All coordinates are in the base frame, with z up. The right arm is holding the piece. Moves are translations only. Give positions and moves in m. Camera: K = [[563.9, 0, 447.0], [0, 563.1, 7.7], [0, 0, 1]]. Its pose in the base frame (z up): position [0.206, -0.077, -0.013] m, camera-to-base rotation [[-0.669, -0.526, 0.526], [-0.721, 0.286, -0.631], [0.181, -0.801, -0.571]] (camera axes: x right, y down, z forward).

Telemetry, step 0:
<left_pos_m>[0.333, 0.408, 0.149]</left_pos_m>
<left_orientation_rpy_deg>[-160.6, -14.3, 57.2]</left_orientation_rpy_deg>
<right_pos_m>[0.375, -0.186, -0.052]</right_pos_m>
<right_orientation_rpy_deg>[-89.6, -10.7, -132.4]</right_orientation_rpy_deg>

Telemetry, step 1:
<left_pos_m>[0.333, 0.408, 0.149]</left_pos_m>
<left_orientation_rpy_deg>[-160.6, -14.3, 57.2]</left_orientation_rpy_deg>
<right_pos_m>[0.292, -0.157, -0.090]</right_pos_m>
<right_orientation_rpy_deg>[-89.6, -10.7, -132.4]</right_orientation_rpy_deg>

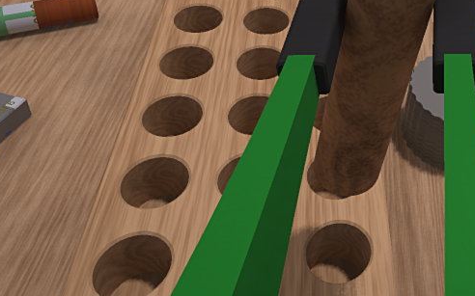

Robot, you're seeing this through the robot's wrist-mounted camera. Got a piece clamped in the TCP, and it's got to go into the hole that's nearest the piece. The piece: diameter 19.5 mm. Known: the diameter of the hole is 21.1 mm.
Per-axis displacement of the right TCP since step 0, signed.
[-0.083, 0.029, -0.038]

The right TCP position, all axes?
[0.292, -0.157, -0.090]
